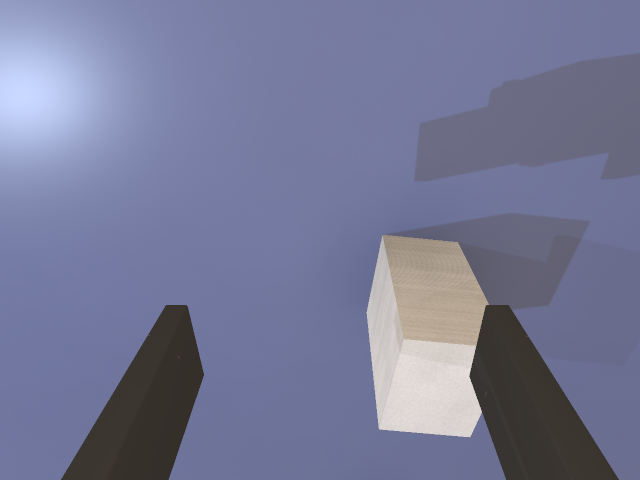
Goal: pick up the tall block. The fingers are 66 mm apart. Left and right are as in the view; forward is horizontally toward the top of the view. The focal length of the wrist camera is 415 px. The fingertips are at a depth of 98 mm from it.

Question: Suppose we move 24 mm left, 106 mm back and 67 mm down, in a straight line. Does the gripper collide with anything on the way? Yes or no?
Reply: Yes

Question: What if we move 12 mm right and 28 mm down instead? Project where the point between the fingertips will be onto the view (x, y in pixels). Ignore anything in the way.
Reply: (375, 273)

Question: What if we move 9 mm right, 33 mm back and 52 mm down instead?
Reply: (357, 308)
